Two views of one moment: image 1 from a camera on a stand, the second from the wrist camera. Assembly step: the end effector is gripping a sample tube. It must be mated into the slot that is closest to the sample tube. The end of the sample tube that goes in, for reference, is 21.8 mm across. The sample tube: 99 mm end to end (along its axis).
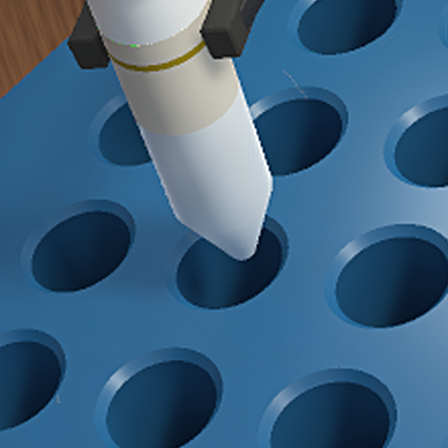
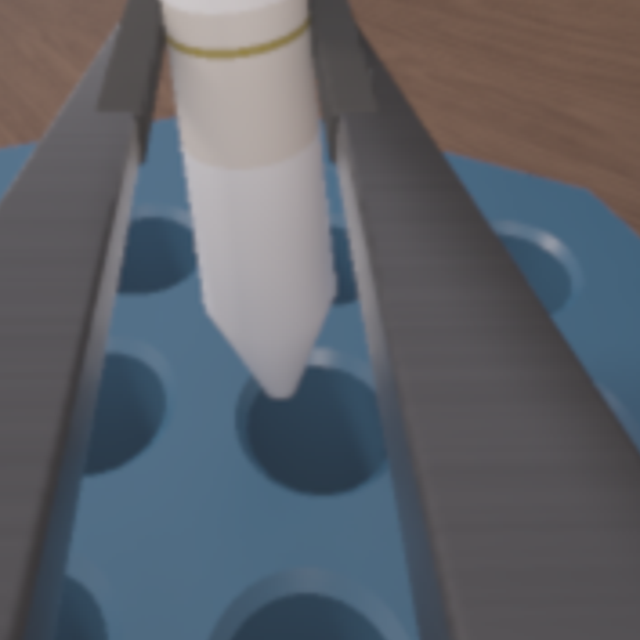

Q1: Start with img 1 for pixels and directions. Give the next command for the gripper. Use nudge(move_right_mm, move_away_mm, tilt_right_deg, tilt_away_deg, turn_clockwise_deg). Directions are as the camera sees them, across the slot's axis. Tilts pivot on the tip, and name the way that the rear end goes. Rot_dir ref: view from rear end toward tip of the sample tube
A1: nudge(-4.3, 5.0, -3, 4, 0)
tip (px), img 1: (243, 250)
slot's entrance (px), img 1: (226, 259)
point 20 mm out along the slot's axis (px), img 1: (196, 199)
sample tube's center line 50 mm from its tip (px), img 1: (183, 91)
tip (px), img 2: (281, 384)
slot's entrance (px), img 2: (318, 415)
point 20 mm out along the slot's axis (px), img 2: (318, 319)
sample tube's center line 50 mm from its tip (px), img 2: (249, 124)
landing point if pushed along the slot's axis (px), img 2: (281, 408)
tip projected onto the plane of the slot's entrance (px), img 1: (250, 265)
